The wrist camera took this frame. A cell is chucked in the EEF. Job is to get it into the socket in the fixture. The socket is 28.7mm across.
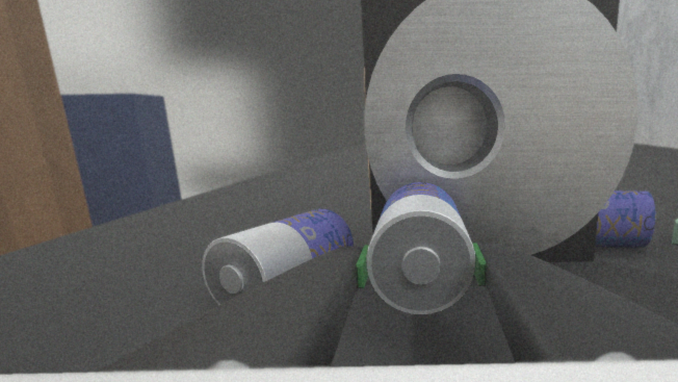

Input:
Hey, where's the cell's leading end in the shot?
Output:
(420, 220)
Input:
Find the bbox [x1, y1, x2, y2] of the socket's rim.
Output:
[411, 81, 498, 172]
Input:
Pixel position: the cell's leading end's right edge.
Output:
(458, 220)
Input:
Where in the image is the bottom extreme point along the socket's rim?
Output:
(454, 172)
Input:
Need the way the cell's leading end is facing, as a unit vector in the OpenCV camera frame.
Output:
[-0.01, -0.30, 0.95]
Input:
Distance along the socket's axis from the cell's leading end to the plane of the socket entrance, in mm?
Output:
Unclear when looking along the axis: roughly 1 to 17 mm. A look from the side would help.
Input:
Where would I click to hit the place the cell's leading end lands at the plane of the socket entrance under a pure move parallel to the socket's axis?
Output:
(420, 218)
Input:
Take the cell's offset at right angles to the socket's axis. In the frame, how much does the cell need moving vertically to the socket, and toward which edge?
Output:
30.0 mm, toward the top edge
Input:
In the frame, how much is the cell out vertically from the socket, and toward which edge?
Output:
30.0 mm, toward the bottom edge
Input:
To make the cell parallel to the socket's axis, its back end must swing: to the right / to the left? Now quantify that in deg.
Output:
0°
